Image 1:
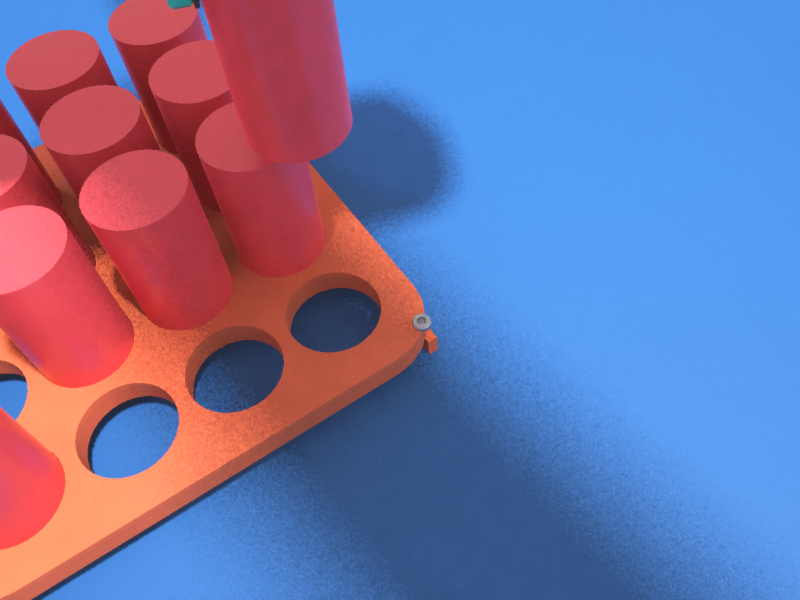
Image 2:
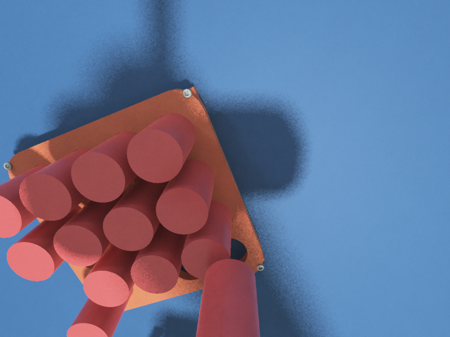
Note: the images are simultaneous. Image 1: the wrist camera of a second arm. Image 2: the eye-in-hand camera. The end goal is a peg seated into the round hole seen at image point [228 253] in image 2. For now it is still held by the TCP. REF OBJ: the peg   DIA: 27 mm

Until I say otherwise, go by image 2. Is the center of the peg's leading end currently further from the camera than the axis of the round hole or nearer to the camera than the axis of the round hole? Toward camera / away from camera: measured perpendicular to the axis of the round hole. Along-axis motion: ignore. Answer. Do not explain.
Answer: Nearer
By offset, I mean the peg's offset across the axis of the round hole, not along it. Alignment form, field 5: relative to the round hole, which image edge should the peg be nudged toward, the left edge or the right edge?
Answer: Left edge
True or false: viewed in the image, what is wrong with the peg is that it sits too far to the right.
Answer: True
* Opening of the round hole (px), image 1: (333, 311)
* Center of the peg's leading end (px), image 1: (298, 123)
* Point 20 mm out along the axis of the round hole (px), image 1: (322, 269)
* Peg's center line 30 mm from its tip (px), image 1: (273, 18)
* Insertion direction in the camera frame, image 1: [0.07, 0.57, 0.82]
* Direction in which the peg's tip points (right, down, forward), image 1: [0.07, 0.57, 0.82]
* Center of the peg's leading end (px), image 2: (230, 279)
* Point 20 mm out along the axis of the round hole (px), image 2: (227, 273)
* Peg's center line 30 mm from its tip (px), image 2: (228, 329)
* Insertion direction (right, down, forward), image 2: [0.04, -0.35, 0.94]
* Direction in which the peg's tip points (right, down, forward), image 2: [0.04, -0.35, 0.94]
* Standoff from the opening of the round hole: 51 mm
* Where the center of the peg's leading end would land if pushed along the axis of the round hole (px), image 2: (231, 227)
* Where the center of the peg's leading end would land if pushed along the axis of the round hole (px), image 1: (328, 250)
